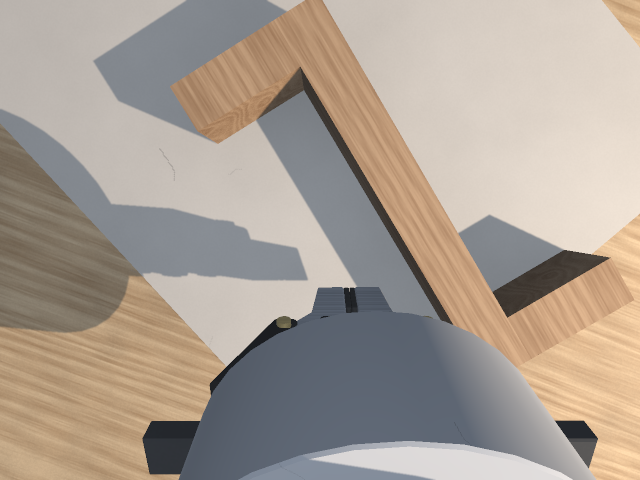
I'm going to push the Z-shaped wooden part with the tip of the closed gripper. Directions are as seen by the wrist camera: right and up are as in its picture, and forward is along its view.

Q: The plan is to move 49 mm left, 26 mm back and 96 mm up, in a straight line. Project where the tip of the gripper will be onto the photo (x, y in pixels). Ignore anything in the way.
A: (202, 13)

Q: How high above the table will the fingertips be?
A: 41 mm

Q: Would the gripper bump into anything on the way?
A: No.

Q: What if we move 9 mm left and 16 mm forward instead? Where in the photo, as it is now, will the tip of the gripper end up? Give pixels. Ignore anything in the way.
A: (324, 296)

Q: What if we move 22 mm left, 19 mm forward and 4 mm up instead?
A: (295, 284)

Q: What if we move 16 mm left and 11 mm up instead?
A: (307, 273)
